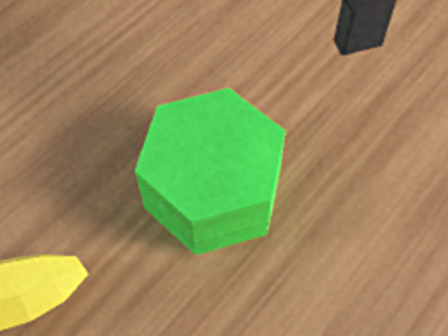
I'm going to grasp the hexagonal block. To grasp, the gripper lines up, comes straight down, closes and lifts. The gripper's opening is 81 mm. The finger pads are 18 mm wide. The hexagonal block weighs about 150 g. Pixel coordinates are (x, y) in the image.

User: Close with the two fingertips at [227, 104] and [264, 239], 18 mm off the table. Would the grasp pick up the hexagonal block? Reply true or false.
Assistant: true
